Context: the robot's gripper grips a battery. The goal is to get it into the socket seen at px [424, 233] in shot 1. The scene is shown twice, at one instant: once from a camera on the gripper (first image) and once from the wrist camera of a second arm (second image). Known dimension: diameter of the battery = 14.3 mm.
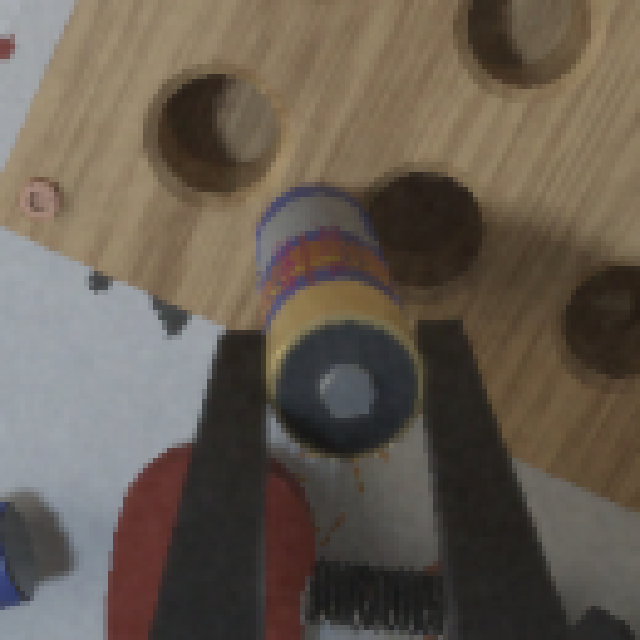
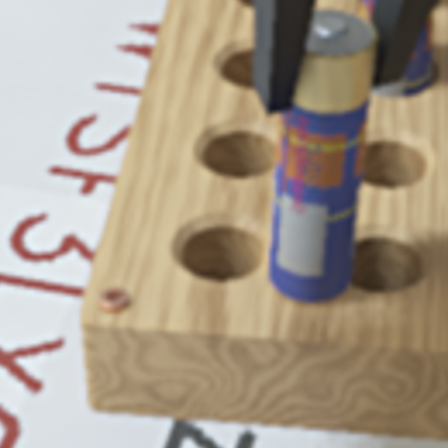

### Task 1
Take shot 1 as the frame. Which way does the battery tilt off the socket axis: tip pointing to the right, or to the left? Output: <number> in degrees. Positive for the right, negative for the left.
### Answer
-3
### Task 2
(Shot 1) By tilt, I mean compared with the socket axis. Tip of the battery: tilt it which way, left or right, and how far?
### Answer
3° to the right
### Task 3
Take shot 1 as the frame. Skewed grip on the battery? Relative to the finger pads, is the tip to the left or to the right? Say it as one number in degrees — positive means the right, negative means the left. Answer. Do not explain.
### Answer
-3
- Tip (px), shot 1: (314, 240)
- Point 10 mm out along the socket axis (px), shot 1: (431, 256)
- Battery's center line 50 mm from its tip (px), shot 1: (347, 388)
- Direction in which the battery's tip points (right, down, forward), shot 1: [-0.05, -0.27, 0.96]
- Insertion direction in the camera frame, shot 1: [0.01, -0.27, 0.96]
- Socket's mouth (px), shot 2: (380, 257)
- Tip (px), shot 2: (309, 275)
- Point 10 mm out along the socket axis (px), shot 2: (382, 213)
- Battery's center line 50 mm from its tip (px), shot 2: (330, 31)
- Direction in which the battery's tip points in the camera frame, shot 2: [-0.05, 0.83, 0.56]
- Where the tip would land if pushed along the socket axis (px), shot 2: (309, 277)
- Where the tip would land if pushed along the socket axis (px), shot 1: (314, 239)
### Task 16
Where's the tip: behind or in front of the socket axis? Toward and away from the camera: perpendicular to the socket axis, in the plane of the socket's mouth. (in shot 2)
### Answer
In front
